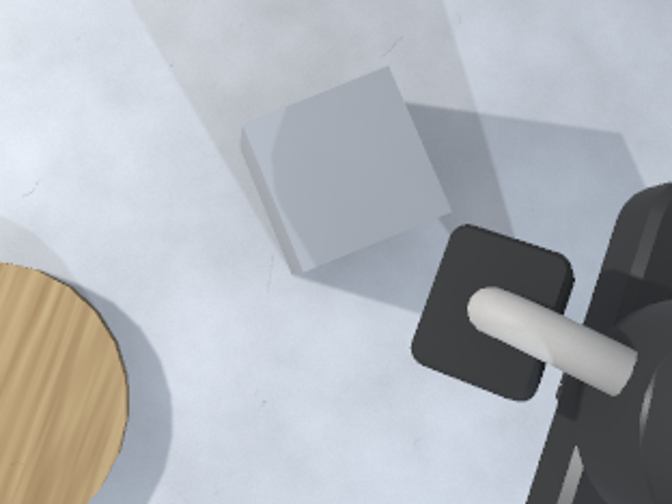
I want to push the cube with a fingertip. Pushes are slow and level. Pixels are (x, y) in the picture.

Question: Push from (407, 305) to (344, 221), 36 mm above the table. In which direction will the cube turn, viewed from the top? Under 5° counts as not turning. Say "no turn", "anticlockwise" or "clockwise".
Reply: clockwise
